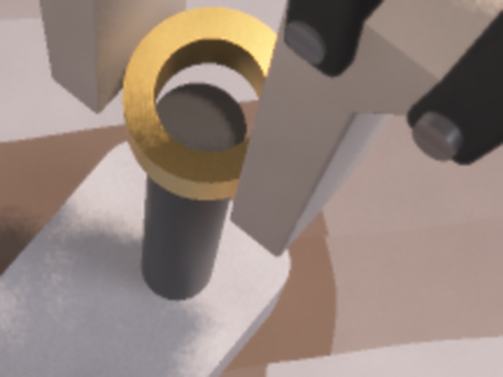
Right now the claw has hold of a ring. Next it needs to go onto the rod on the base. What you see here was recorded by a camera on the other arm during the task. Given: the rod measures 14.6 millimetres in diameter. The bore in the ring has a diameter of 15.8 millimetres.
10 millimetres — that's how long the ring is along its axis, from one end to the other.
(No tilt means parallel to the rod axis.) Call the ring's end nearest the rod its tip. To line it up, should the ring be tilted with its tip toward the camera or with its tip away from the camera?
Tilt it 9° with its tip toward the camera.
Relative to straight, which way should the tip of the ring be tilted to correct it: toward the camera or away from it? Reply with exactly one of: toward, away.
toward
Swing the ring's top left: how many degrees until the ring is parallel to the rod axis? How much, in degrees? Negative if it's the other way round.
0
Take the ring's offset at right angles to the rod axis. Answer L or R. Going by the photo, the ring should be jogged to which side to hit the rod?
L
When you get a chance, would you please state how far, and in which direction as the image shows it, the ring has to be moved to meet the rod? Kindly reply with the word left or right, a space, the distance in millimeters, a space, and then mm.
left 1 mm
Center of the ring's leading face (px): (207, 117)
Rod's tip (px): (197, 127)
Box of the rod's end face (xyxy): [149, 82, 246, 173]
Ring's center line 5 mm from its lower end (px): (209, 106)
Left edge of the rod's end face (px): (149, 120)
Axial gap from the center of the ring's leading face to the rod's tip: 0.003 m
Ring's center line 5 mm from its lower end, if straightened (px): (210, 100)
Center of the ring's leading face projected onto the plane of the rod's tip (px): (205, 127)
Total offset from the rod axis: 0.001 m
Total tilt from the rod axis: 9°
